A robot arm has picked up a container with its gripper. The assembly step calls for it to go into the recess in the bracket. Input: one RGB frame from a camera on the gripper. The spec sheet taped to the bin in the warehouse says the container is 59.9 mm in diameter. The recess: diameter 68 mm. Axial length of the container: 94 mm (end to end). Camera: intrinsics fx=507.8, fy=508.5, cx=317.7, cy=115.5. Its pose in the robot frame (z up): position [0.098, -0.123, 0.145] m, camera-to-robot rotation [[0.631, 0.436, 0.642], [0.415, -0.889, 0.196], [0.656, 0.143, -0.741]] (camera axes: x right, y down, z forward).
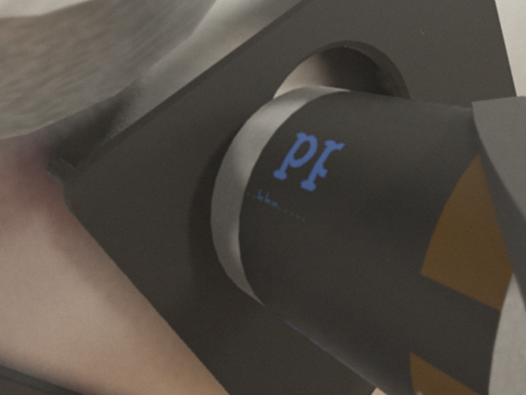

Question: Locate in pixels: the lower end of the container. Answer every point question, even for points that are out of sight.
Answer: [303, 192]
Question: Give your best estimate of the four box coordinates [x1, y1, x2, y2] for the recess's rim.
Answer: [260, 47, 410, 250]
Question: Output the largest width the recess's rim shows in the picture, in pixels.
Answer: 207 px
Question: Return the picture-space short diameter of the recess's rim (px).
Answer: 145 px
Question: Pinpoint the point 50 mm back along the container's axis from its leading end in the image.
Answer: [457, 254]
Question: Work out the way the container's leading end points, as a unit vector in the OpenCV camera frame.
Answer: [-0.66, -0.14, 0.74]
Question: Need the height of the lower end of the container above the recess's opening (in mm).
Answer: 12 mm
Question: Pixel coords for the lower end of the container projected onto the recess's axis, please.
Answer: [372, 158]
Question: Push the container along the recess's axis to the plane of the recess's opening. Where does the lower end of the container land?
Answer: [276, 181]
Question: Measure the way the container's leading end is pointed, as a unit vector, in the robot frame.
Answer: [0.00, 0.00, -1.00]
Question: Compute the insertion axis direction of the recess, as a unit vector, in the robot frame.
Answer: [0.00, 0.00, -1.00]
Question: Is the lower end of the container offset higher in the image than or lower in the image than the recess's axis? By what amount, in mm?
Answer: lower, 16 mm
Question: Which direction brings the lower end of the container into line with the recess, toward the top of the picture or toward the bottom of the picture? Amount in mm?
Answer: up, 16 mm
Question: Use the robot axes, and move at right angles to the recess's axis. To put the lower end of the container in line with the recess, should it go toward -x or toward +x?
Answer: +x
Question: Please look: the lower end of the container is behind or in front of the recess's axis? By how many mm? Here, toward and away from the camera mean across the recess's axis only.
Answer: in front, 24 mm
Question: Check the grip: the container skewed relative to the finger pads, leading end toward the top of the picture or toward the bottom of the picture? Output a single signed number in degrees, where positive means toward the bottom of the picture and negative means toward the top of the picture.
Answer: 0
